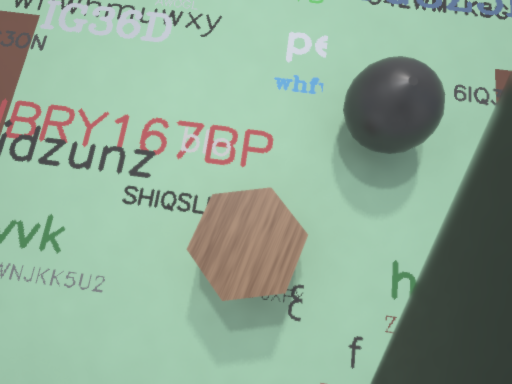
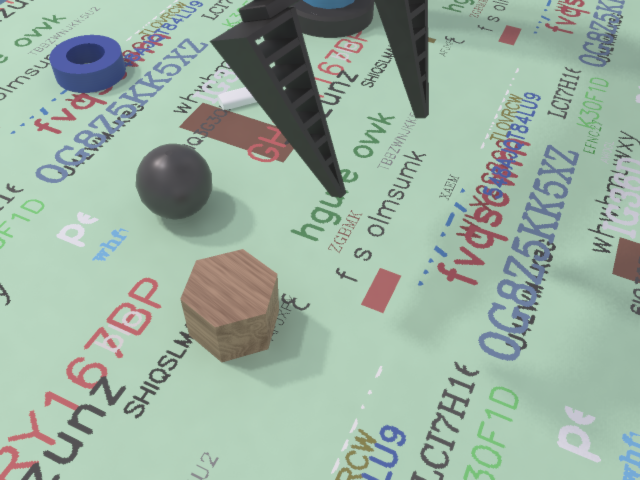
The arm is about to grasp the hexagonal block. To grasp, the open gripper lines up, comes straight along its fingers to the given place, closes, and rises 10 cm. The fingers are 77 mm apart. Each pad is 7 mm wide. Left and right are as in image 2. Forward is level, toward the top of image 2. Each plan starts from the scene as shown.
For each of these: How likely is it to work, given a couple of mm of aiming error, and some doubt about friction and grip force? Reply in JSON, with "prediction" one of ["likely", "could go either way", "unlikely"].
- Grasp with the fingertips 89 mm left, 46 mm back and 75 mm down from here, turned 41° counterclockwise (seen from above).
{"prediction": "likely"}
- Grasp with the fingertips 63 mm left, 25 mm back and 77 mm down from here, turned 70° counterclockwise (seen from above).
{"prediction": "unlikely"}
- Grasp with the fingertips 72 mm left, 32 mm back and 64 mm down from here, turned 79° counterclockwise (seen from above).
{"prediction": "could go either way"}
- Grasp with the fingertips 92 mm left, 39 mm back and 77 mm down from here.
{"prediction": "likely"}
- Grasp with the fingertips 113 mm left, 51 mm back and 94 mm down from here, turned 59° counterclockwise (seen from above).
{"prediction": "unlikely"}
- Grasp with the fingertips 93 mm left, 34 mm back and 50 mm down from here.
{"prediction": "unlikely"}
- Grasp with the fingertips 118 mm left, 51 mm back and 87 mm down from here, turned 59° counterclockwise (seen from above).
{"prediction": "unlikely"}
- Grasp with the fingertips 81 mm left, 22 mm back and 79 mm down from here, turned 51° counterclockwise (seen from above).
{"prediction": "unlikely"}
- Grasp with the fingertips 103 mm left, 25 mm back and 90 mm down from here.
{"prediction": "unlikely"}
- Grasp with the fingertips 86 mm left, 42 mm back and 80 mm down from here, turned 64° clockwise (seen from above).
{"prediction": "likely"}
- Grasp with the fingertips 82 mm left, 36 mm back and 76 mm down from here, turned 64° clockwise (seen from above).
{"prediction": "likely"}
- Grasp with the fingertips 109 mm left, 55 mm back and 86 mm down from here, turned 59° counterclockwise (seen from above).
{"prediction": "unlikely"}
